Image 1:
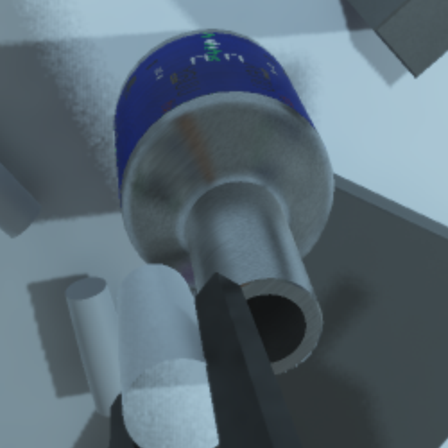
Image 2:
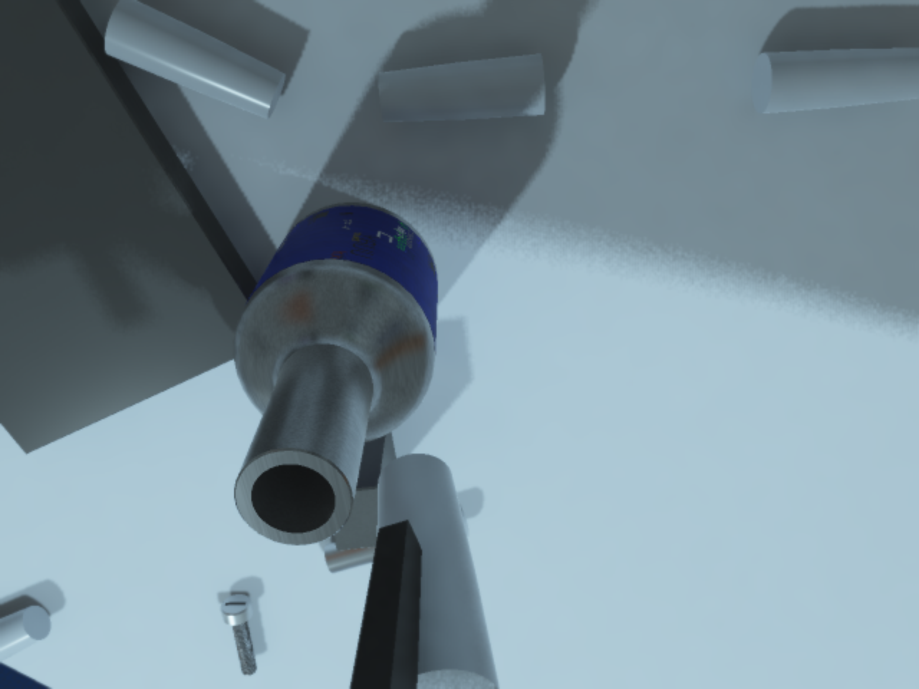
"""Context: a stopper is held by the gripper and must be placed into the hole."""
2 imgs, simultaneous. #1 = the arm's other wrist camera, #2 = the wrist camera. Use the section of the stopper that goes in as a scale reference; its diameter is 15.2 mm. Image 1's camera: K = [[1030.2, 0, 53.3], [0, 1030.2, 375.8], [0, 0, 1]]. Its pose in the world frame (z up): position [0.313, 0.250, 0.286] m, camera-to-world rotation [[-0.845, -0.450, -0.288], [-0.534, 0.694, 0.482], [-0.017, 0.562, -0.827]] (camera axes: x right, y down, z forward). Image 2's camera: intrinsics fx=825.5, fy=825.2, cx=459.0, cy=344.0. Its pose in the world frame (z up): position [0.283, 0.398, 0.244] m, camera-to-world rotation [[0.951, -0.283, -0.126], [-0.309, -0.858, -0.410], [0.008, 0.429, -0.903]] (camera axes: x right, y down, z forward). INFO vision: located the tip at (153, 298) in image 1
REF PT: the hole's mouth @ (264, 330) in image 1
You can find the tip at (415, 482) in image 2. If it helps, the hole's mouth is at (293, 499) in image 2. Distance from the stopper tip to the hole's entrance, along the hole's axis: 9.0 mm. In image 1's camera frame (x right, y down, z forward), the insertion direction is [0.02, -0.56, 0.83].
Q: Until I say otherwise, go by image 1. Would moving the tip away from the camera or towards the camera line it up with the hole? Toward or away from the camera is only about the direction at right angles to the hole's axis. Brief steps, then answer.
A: Image 1: tip at (153, 298), hole at (264, 330)
Image 2: tip at (415, 482), hole at (293, 499)
Let g be the gap along the axis, d the offset away from image 1's camera, and s the offset to the right in image 1
s ≈ -18.9 mm
In image 1 it looks -11.1 mm out along the axis: 0.55 g + 0.83 d + 0.07 s = -11.1
In image 2 it looks -7.9 mm out along the axis: 0.61 g - 0.09 d + 0.79 s = -7.9
Solving: g = 8.9 mm, d = -17.7 mm
Answer: Away
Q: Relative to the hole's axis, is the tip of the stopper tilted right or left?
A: Left
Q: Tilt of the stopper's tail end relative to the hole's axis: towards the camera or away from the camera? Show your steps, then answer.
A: Tip at (153, 298)
30 mm back along its center line: (169, 367)
If it were straight, that would be at (165, 393)
The difference has a component of 23.3 px towards the camera
At about 5.29 px/mm, that's 23.3 / 5.29 = 4.4 mm
Its tail end leans asin(4.4 / 30) = 8° that way, so its tip points away from the camera
Answer: Towards
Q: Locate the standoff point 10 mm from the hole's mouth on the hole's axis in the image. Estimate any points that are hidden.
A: (272, 358)
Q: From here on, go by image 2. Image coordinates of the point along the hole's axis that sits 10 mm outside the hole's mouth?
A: (283, 532)
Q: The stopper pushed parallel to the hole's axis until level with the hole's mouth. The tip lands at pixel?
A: (417, 454)
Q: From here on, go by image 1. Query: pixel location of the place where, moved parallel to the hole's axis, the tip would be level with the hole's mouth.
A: (150, 274)
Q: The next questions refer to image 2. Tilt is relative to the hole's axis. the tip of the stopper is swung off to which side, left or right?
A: left
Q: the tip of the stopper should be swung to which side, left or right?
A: right
